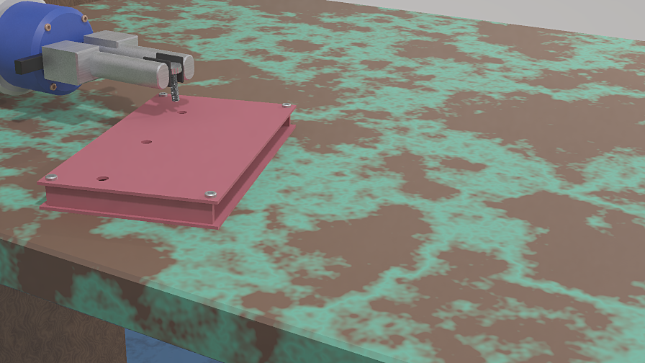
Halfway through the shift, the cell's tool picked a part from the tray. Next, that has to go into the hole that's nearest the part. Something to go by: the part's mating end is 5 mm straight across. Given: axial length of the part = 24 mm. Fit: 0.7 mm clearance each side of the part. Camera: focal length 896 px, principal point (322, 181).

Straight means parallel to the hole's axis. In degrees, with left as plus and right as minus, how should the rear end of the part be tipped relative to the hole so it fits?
-4°
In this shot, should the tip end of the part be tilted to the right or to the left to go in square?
It should be tilted to the left.
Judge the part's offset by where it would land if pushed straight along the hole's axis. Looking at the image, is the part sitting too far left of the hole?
Yes
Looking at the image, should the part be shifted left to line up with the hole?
No
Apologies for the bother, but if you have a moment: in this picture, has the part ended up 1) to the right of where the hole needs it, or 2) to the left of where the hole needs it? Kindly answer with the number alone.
2
